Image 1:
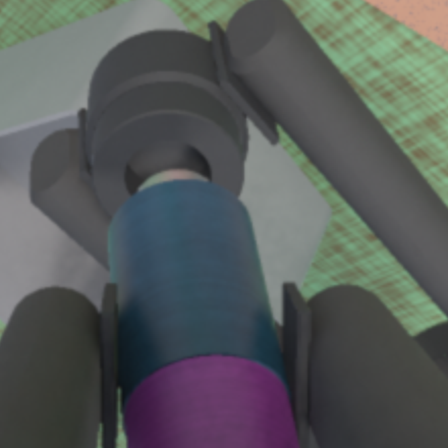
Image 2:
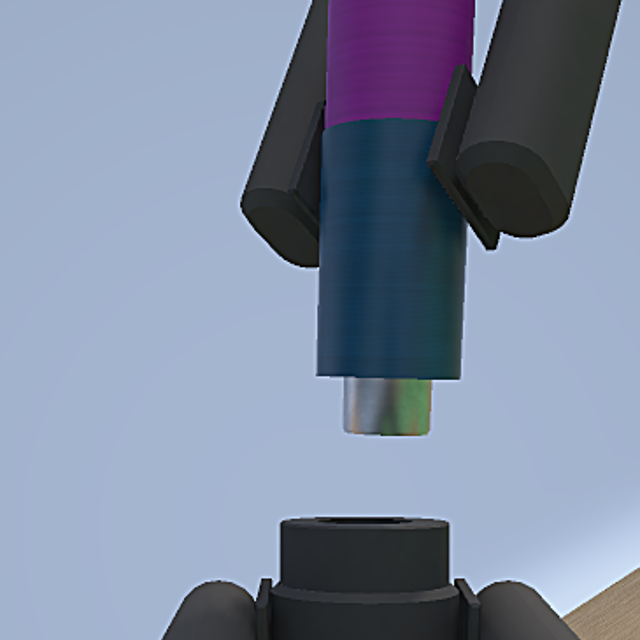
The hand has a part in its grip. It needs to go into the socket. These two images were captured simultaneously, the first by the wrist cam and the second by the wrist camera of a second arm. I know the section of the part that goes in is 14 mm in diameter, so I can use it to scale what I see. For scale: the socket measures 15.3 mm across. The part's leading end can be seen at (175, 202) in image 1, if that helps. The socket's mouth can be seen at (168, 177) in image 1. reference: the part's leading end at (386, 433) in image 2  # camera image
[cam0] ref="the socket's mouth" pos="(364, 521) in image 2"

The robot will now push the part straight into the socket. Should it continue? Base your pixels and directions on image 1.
No. Swing the part's rear end 4 deg left and 3 deg toward the camera, pivoting on its leading end. Move the part 1.1 mm left and 4.4 mm away from the camera. Then slide it straight in.
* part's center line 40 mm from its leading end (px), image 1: (202, 384)
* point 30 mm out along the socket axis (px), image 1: (171, 286)
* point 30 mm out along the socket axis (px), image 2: (365, 328)
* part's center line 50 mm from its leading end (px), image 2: (398, 103)
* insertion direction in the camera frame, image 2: [0.00, 1.00, 0.07]
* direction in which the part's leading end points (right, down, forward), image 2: [-0.03, 0.99, 0.15]
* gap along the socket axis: 13.9 mm
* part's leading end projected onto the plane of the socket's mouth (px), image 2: (385, 520)
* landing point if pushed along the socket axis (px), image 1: (173, 155)

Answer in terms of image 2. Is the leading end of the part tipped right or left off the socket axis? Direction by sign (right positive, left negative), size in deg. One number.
-2

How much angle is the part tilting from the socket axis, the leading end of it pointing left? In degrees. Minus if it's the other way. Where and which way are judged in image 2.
2

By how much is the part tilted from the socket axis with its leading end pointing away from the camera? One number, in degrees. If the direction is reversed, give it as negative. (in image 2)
5

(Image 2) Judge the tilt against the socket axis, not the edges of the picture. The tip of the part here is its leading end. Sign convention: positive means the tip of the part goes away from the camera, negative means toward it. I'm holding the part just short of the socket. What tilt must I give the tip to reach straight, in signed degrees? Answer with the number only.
-5
